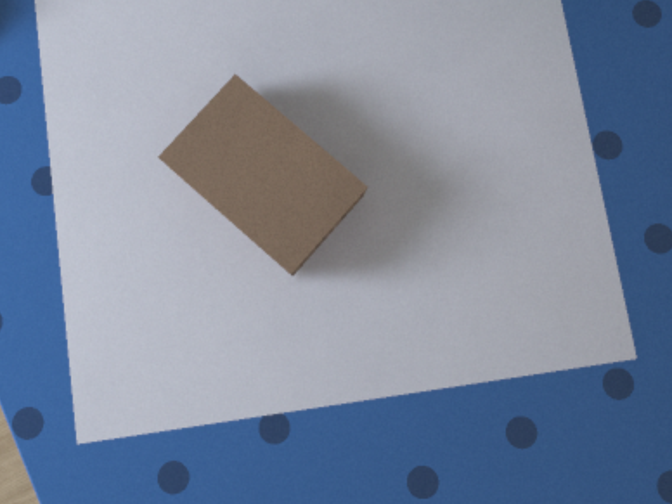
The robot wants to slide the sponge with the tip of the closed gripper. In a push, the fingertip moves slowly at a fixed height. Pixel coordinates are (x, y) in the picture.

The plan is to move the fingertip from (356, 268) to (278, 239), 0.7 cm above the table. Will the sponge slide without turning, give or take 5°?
No

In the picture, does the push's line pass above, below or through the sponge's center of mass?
Below it

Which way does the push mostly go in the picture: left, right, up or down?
left
